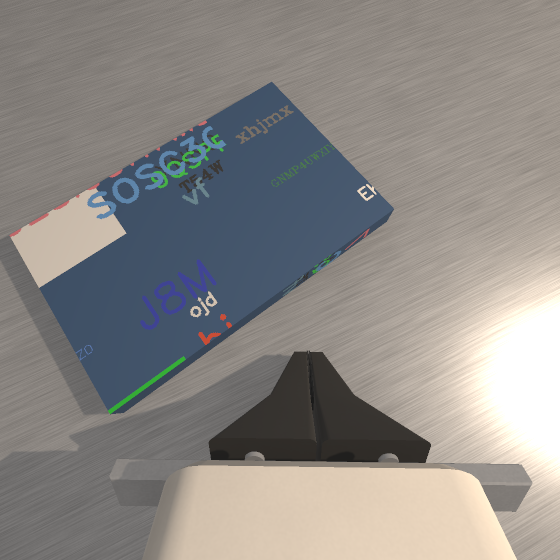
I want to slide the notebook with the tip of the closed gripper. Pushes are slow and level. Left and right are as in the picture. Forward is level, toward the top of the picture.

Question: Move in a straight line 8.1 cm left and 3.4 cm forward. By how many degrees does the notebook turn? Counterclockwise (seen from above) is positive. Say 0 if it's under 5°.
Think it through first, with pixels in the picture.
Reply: The push goes from (307, 361) to (118, 281).
In the picture, it goes mostly left.
The center of mass is at (206, 228).
The push's line passes below the center of mass.
Pushing left, below the center of mass, turns it clockwise.
Answer: -32
